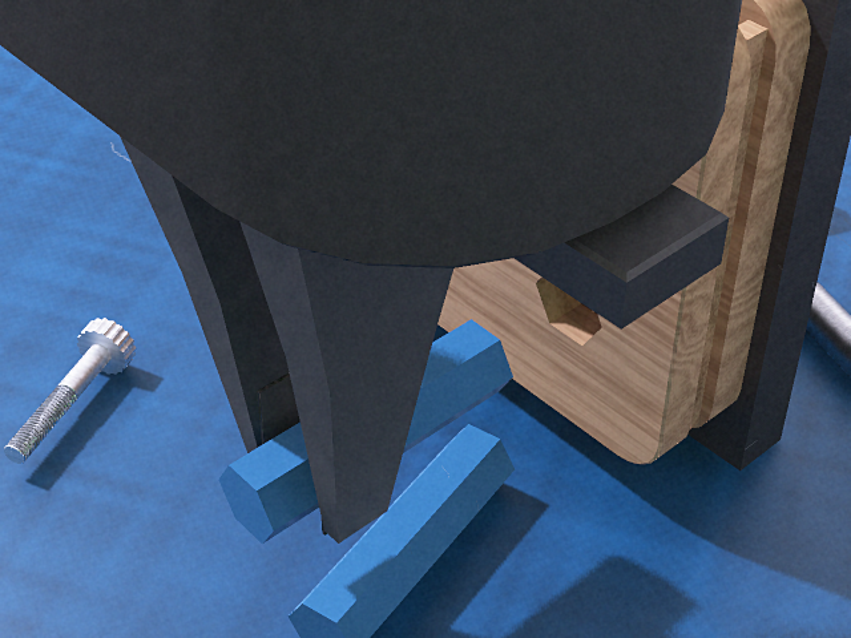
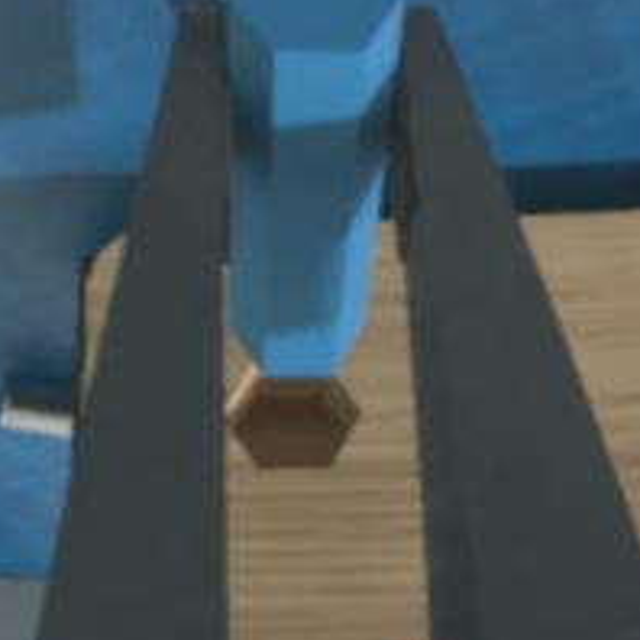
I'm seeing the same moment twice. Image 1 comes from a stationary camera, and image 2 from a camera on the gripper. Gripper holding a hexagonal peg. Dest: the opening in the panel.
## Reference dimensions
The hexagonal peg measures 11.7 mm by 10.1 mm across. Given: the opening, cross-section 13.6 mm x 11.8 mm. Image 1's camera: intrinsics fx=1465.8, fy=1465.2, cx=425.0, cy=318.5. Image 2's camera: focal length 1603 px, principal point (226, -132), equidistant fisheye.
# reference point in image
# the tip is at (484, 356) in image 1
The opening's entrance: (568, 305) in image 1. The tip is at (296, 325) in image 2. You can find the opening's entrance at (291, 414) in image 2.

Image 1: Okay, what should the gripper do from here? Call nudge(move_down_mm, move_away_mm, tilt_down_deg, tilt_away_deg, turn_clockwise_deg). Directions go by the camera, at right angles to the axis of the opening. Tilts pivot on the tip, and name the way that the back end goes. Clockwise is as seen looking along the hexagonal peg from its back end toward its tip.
nudge(0.2, 0.5, 0, 0, 0)
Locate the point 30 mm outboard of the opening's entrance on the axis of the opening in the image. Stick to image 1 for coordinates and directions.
(417, 399)
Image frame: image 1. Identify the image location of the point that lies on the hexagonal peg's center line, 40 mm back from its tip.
(259, 496)
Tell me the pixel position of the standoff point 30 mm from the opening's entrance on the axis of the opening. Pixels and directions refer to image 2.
(302, 239)
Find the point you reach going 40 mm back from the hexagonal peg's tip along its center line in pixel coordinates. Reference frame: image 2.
(315, 16)
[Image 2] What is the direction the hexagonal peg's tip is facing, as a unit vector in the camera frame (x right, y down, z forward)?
[0.00, 0.74, 0.68]
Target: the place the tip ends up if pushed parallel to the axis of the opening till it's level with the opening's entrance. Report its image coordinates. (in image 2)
(290, 419)
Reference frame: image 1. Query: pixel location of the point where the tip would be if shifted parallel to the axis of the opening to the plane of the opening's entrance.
(569, 302)
